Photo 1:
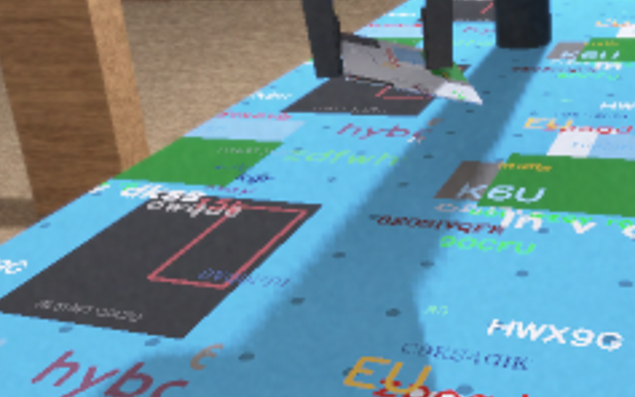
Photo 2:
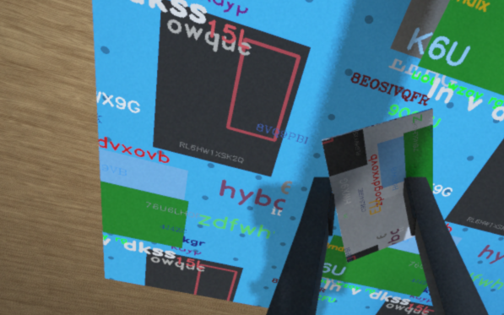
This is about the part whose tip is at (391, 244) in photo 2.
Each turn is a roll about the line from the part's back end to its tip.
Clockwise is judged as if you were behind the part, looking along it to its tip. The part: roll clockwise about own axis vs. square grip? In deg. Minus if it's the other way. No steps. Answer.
-17.6

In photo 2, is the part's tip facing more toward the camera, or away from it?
away

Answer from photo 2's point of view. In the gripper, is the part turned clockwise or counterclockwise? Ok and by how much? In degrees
counterclockwise, 17.6°
